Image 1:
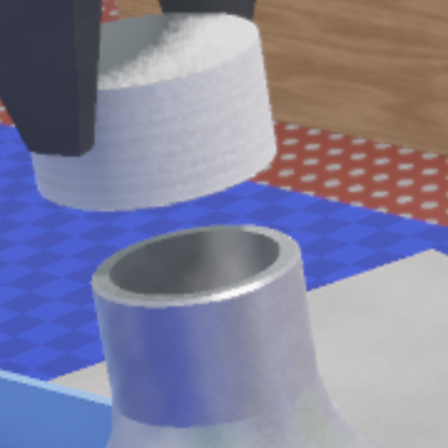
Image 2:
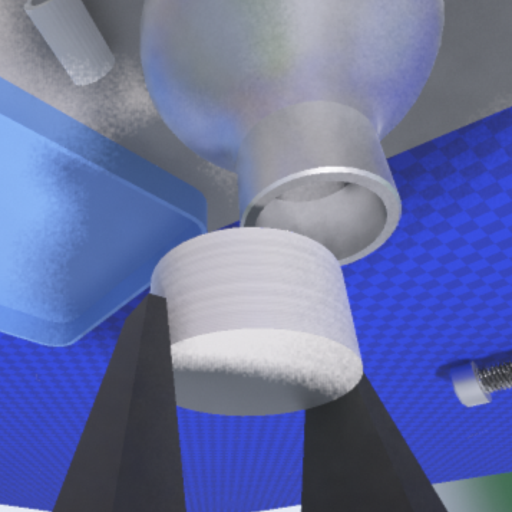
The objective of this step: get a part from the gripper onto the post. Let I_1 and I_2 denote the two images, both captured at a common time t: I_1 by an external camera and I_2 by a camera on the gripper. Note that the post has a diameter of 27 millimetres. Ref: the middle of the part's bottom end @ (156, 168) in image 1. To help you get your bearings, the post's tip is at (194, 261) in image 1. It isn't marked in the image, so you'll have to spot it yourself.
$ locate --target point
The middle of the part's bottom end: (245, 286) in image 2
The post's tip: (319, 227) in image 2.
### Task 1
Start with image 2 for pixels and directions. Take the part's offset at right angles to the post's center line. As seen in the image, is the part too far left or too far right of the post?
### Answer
Too far left
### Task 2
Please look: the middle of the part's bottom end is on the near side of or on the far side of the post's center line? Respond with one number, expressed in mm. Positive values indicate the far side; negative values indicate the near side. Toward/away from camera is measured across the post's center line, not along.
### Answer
+2
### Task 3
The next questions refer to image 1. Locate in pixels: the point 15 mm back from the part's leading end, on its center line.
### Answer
(138, 58)
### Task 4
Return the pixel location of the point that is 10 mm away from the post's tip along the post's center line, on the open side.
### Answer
(182, 188)
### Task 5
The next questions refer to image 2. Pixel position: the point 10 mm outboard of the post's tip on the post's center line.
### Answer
(329, 276)
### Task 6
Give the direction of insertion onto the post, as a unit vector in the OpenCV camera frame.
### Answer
[0.01, -0.77, 0.64]
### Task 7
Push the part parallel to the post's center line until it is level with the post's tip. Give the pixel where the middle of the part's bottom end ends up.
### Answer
(242, 244)
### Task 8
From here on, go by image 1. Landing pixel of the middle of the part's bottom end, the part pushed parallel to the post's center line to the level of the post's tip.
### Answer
(167, 230)
